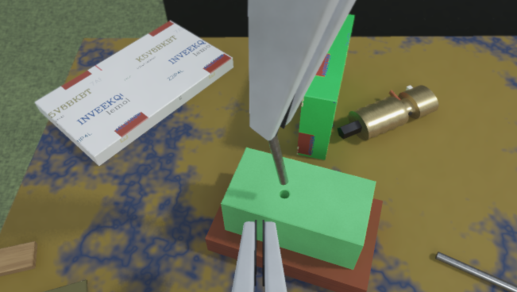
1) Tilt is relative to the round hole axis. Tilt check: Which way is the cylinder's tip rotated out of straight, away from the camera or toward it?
The tip is rotated 7.5° toward the camera.

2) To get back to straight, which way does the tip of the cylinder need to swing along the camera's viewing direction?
Away from the camera

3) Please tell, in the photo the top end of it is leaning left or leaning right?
left

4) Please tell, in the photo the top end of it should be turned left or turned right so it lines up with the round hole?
right

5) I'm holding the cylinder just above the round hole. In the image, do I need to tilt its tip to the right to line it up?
No

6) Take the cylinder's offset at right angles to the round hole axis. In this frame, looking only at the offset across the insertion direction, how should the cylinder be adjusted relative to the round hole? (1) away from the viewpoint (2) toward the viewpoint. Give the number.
1
